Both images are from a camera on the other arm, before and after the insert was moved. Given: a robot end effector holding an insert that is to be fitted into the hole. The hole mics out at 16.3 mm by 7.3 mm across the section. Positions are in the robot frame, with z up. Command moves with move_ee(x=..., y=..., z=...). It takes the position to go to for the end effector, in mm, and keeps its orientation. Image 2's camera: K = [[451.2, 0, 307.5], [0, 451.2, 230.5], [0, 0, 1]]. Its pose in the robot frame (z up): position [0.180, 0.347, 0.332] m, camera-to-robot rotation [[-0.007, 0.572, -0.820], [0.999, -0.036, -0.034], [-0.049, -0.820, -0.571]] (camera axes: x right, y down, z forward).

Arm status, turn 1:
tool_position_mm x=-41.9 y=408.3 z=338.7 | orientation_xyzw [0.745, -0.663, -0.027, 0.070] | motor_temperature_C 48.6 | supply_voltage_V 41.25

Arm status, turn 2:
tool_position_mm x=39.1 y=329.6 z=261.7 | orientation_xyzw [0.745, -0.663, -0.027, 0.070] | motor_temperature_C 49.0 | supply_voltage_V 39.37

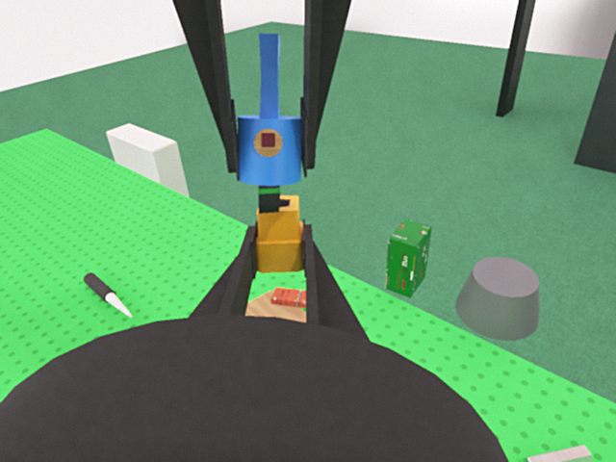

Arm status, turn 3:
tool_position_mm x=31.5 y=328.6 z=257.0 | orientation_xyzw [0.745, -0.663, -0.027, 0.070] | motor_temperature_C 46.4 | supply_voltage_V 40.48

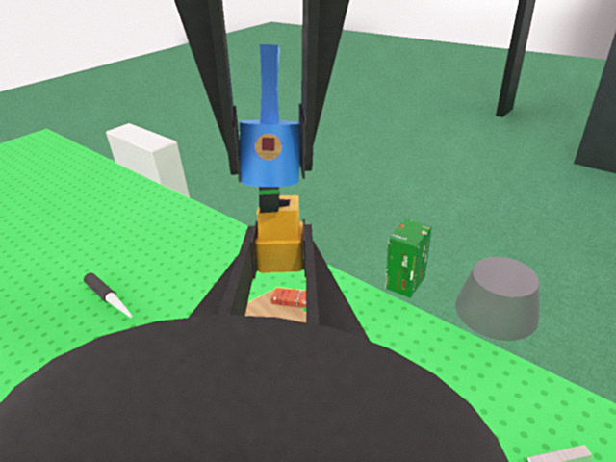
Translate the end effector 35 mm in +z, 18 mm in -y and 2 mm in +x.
move_ee(x=33.5, y=310.6, z=292.0)

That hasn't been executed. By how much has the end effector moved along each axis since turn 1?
x=73.4 y=-79.7 z=-81.7
